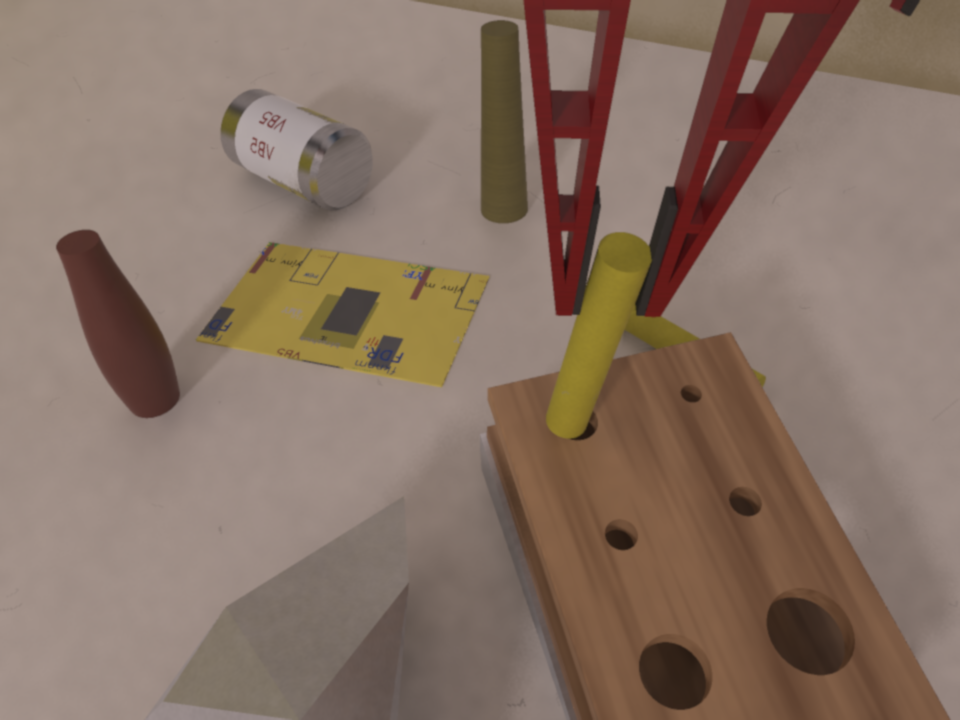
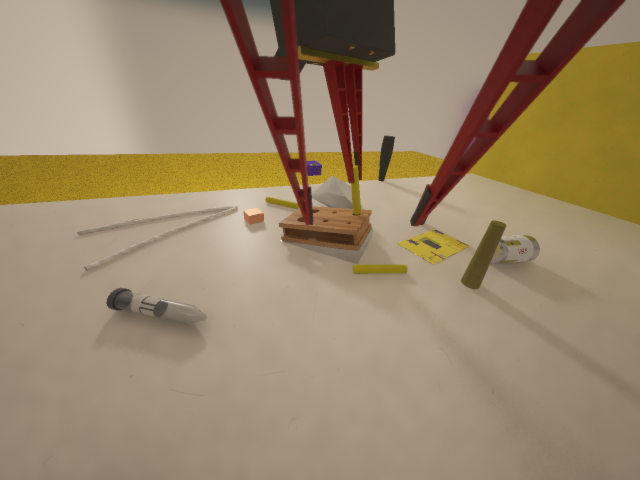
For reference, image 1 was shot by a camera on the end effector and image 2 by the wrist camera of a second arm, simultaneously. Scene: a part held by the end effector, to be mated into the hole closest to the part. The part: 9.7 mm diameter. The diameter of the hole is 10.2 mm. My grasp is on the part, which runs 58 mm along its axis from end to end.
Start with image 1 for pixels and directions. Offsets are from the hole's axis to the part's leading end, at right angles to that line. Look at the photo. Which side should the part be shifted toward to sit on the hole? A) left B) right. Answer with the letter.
B

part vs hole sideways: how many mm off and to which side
2 mm, left

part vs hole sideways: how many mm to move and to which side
2 mm, right

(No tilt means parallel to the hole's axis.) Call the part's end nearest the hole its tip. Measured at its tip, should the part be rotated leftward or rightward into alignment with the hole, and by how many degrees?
Rightward, 5°
